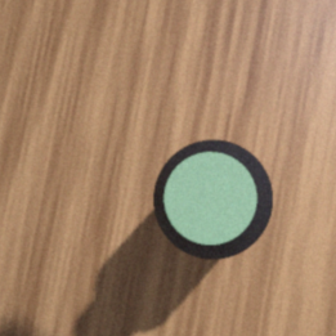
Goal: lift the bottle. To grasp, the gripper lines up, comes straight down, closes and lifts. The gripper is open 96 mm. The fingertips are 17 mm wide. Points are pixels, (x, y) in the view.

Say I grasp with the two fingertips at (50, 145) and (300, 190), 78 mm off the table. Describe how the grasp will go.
It's held firmly, and lifts cleanly.
